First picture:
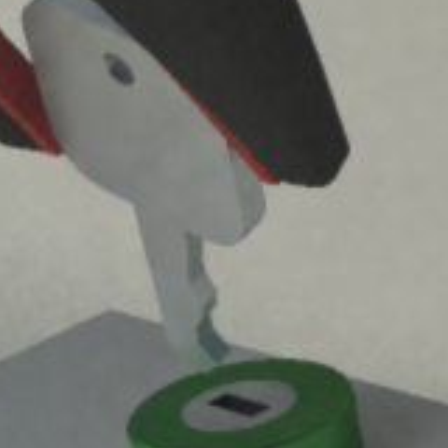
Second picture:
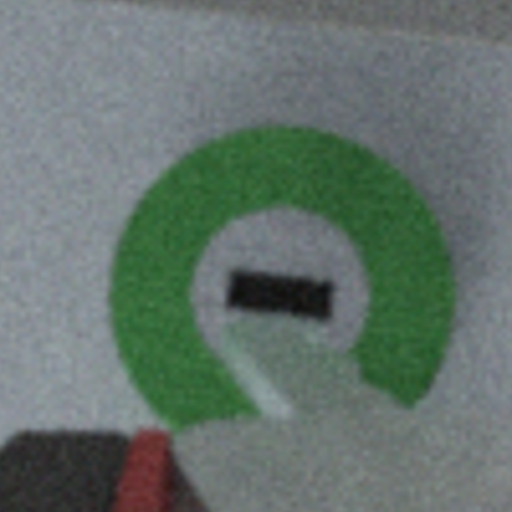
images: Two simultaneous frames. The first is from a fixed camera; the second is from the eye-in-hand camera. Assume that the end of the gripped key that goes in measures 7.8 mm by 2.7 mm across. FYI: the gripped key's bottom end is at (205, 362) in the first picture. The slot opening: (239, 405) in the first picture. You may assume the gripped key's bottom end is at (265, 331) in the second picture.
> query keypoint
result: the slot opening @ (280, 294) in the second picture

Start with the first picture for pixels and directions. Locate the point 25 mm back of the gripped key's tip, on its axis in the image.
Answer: (168, 214)

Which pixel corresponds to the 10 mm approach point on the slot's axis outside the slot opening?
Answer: (223, 327)

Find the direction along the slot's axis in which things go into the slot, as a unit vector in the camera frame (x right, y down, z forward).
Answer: [0.17, 0.87, 0.46]

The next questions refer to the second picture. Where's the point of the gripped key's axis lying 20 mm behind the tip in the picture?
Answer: (337, 411)

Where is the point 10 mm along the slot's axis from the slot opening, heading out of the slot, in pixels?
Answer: (269, 282)

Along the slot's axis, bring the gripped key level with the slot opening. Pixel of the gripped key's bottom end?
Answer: (272, 338)

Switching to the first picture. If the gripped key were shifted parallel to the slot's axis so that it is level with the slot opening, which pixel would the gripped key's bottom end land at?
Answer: (216, 416)

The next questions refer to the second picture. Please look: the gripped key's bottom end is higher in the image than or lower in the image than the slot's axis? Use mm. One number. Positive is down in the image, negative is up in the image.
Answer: 3.4

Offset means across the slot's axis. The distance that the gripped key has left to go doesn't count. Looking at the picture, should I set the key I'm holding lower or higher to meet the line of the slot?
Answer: higher

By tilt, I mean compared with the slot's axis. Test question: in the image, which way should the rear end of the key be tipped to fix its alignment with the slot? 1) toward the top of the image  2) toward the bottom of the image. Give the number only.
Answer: 1

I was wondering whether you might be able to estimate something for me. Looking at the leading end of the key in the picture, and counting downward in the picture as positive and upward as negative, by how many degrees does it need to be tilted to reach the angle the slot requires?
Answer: +19°

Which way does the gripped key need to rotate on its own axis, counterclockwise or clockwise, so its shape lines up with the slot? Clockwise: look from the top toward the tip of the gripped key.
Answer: clockwise
